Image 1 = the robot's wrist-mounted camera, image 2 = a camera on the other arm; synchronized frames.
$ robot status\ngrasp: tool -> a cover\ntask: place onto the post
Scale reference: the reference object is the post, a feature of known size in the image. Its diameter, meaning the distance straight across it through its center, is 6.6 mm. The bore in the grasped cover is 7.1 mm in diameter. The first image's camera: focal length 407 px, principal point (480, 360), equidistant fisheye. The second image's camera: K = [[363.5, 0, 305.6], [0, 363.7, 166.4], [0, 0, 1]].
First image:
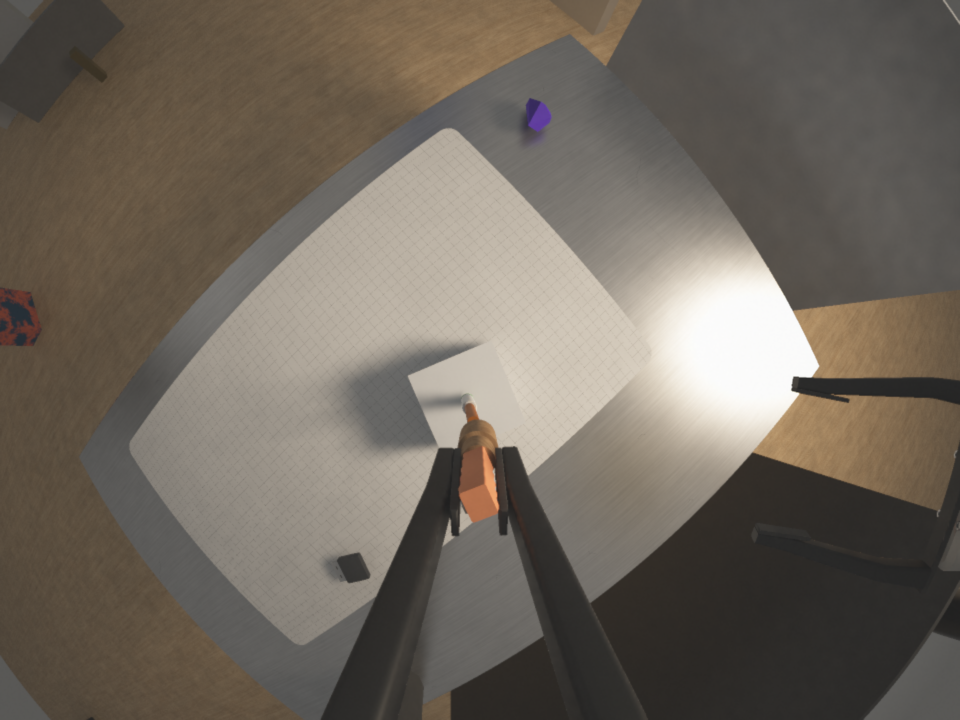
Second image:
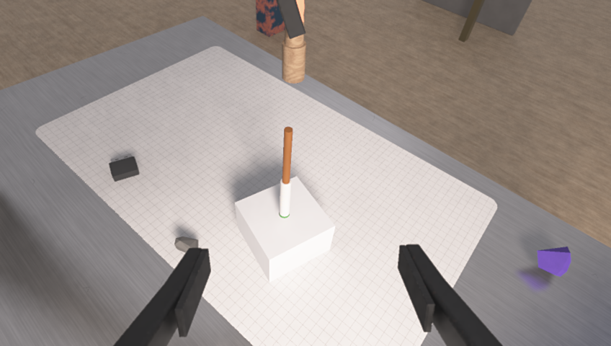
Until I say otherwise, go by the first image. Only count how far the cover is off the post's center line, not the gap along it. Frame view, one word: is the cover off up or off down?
up
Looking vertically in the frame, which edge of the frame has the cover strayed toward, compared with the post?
The top edge
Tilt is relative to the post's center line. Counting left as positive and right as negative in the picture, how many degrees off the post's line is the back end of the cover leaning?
3°
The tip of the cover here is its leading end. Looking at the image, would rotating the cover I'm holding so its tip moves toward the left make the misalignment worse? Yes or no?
No
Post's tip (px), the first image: (473, 422)
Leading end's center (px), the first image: (477, 436)
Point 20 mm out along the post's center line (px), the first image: (475, 429)
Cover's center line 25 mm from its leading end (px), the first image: (477, 452)
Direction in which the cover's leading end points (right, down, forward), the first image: [-0.01, -0.03, 1.00]
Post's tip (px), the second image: (288, 129)
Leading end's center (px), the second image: (293, 77)
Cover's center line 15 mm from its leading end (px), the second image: (293, 56)
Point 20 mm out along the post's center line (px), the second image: (289, 107)
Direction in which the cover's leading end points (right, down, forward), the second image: [-0.05, 0.71, 0.71]
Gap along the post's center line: 44.2 mm
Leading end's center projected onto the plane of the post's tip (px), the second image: (290, 128)
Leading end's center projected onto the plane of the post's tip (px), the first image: (472, 419)
